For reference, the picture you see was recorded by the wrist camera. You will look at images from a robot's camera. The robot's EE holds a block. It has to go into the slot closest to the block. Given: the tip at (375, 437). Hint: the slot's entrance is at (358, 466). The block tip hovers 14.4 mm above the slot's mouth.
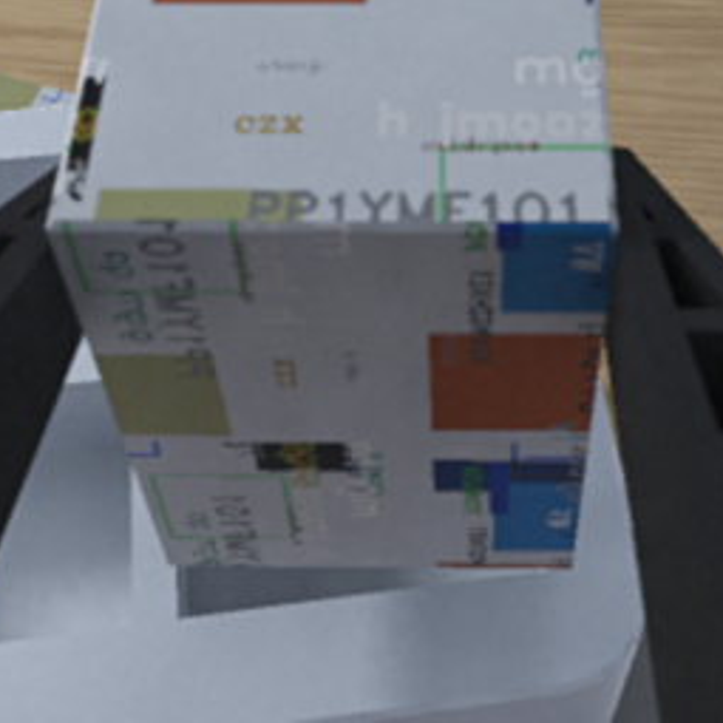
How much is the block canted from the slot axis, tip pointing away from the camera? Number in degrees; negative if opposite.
1.4

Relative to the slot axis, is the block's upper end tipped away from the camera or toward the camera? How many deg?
Toward, 1.4 degrees

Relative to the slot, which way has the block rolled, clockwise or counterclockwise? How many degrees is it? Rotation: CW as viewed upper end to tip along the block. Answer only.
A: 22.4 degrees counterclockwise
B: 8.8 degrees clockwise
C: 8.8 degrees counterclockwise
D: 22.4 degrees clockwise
B

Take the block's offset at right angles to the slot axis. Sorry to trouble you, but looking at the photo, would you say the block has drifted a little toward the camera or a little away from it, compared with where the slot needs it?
toward

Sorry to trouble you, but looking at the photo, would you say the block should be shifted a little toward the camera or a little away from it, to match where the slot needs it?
away
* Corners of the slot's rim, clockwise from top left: (171, 371), (515, 333), (561, 568), (177, 619)
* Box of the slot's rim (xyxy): [171, 333, 561, 619]
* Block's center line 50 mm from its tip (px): (354, 214)
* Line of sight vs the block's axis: 24.4 degrees
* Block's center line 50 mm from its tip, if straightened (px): (379, 204)
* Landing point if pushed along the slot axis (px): (374, 488)
